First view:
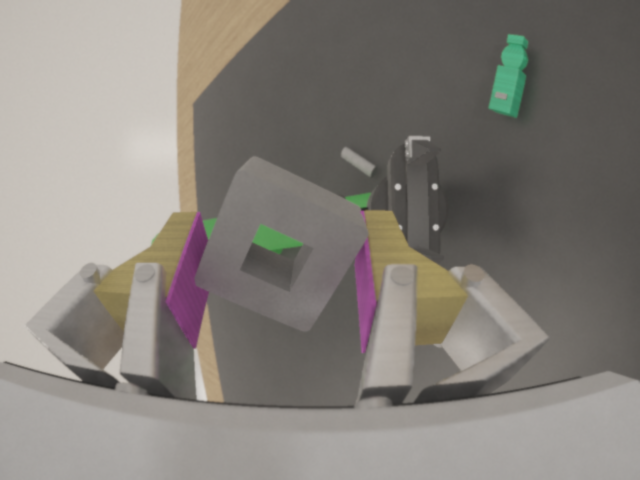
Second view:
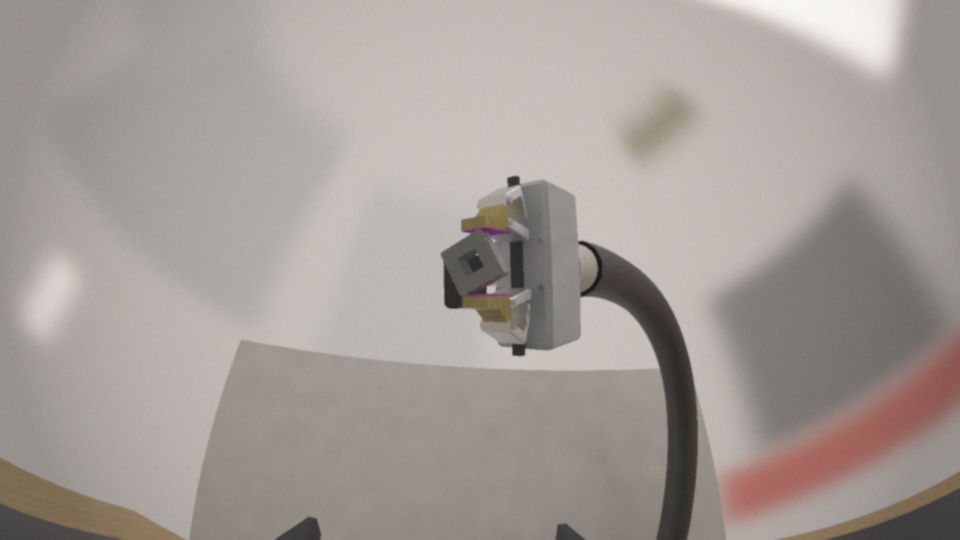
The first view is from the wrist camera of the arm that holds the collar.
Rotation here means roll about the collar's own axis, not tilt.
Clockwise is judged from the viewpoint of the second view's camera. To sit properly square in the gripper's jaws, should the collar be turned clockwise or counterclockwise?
Clockwise
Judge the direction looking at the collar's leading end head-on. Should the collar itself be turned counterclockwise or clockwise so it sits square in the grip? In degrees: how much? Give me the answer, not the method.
Clockwise, 27 degrees
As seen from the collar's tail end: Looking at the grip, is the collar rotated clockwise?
Yes
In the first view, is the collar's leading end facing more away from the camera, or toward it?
Away
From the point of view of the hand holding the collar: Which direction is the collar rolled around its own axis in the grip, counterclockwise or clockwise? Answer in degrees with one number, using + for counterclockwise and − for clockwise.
-27
